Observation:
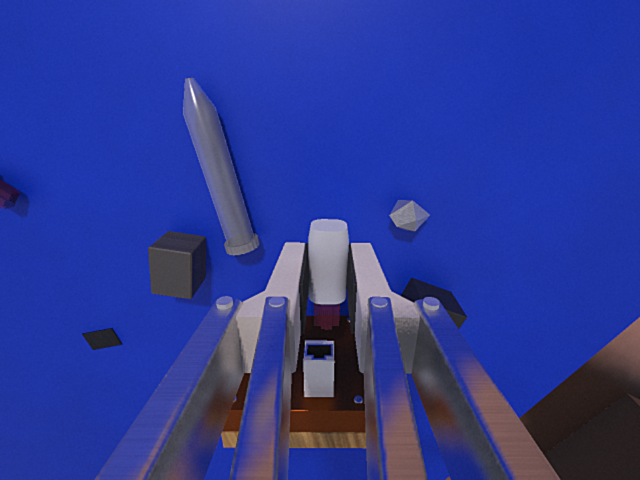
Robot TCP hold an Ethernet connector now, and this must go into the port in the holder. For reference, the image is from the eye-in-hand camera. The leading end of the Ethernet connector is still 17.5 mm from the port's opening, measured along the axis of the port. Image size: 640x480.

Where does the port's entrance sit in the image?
[319, 350]
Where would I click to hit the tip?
[326, 321]
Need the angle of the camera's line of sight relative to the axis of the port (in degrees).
46
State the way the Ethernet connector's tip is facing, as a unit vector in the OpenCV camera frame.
[-0.02, 0.90, 0.43]
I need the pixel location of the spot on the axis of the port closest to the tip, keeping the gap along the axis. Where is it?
[319, 321]
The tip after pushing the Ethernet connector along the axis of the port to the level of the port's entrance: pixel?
[326, 350]
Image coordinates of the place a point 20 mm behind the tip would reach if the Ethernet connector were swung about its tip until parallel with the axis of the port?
[326, 285]
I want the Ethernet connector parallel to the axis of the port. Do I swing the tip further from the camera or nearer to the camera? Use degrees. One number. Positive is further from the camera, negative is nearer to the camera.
-1
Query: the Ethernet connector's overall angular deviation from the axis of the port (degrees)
1
